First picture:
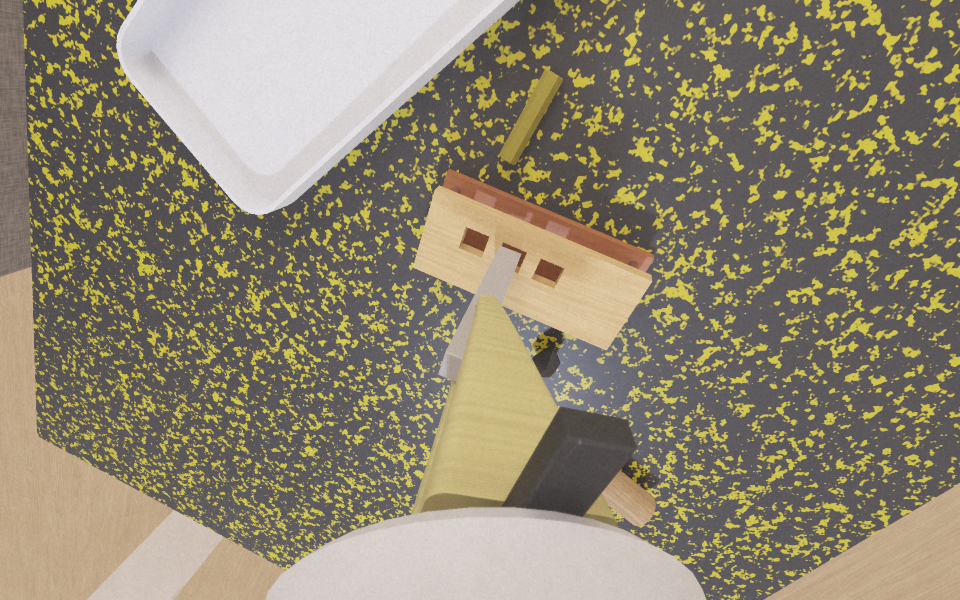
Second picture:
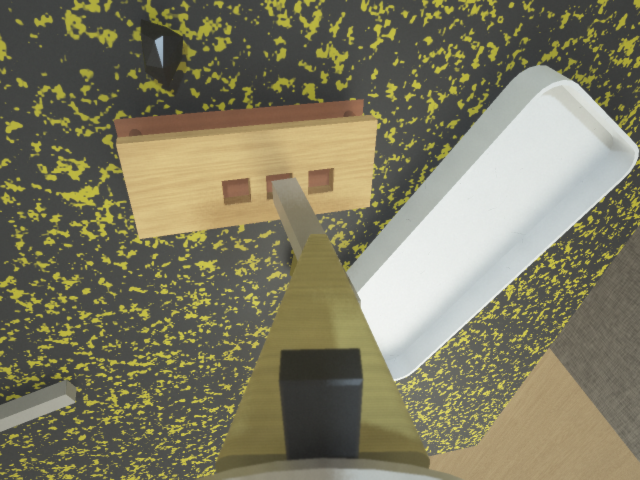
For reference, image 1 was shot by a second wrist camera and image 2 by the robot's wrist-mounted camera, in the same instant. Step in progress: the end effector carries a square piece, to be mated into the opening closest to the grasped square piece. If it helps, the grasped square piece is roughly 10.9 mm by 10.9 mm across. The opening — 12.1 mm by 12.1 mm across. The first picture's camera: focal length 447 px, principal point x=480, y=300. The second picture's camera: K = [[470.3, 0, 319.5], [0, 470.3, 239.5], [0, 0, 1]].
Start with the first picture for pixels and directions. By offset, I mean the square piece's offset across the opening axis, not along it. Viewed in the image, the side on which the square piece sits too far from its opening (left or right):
Left
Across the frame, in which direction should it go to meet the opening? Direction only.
right
